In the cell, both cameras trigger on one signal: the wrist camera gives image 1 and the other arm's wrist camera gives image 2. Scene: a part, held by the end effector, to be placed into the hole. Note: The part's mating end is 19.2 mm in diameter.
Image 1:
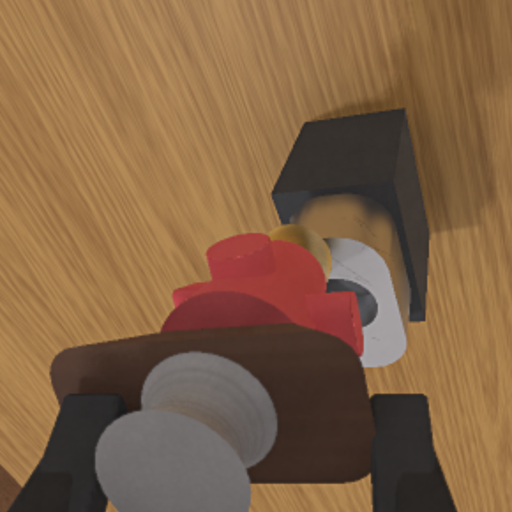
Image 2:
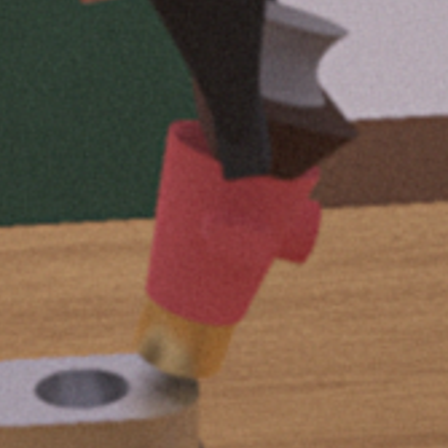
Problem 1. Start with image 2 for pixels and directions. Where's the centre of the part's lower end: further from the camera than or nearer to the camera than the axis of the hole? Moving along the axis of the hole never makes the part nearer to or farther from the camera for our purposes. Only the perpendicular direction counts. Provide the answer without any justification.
further
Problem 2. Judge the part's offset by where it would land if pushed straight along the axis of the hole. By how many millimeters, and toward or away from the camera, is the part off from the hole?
9 mm away from the camera.
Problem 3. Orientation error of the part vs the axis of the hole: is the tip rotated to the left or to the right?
left
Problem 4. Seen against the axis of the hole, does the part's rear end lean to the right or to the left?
right
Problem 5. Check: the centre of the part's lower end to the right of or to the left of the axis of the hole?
right
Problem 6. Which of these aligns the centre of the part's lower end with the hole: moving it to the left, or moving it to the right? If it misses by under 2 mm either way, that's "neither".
left
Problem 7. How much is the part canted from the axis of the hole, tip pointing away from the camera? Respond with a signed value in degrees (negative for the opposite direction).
3
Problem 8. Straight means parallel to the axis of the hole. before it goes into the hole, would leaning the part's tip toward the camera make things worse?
no
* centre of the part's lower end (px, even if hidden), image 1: [295, 258]
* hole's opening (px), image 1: [342, 305]
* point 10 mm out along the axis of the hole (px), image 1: [335, 333]
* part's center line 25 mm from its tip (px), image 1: [267, 308]
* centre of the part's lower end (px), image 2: [176, 356]
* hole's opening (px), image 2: [82, 388]
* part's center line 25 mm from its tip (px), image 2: [213, 245]
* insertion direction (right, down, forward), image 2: [0.04, 0.89, 0.46]
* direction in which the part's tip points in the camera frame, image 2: [-0.25, 0.83, 0.49]
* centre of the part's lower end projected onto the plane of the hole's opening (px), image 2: [176, 368]
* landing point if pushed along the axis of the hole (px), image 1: [298, 251]
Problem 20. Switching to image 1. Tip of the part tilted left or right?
Right
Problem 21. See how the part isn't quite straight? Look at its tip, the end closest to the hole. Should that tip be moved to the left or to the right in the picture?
Left
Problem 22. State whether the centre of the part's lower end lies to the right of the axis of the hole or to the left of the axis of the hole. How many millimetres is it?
15 mm left
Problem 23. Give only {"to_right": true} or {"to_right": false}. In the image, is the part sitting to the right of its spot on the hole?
{"to_right": false}
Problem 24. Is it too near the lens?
Yes
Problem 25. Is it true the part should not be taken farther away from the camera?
No
